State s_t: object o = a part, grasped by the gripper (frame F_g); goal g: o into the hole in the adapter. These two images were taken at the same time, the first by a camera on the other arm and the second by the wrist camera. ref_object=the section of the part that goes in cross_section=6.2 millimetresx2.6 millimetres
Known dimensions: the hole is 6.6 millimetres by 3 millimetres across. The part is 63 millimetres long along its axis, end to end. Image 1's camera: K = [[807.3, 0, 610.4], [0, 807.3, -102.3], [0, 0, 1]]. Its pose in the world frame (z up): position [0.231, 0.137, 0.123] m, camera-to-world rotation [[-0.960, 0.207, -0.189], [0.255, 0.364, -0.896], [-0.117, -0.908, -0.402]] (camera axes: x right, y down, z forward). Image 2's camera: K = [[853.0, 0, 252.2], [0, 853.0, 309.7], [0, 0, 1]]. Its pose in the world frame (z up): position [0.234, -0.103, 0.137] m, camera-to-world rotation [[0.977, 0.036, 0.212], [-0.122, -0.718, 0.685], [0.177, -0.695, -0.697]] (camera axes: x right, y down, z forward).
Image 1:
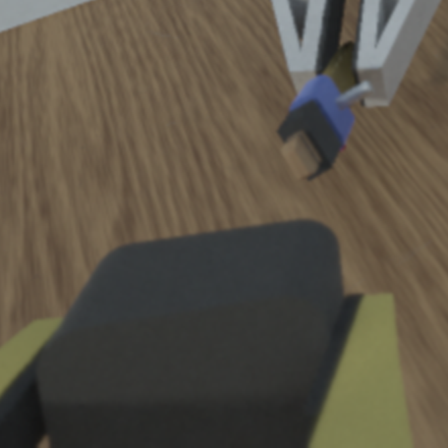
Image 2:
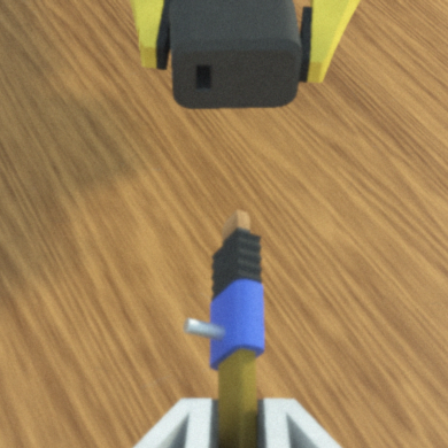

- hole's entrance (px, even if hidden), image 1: (288, 279)
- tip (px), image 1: (296, 164)
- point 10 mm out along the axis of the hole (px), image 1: (300, 233)
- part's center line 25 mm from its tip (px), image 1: (325, 112)
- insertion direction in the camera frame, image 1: [0.23, 0.17, -0.96]
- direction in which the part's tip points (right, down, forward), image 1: [0.16, 0.08, -0.98]
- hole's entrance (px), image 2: (203, 78)
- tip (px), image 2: (235, 217)
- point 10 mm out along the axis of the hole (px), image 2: (206, 112)
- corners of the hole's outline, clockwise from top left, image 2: (196, 66), (211, 65), (210, 89), (196, 90)
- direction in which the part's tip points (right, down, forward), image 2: [-0.01, -0.89, 0.45]
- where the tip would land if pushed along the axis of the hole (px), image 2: (223, 86)
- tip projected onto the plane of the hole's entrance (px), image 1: (254, 303)
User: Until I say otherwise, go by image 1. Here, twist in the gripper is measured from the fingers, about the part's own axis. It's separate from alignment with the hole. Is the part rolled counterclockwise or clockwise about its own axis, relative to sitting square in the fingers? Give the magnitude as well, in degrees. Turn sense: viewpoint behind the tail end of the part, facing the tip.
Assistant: 28 degrees clockwise
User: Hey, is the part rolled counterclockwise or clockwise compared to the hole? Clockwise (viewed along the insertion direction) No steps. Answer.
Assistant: clockwise
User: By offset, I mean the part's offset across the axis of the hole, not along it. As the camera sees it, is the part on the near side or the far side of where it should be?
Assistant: the far side
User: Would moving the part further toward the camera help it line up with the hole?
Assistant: Yes
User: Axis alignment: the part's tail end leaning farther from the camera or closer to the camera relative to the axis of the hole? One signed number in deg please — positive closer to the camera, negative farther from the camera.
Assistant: -4
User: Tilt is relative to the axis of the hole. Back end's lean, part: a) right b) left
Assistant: a
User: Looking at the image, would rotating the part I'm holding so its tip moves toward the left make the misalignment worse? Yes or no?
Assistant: Yes
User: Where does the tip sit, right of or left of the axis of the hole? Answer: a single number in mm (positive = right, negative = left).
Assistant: -3.2
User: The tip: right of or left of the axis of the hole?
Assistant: left
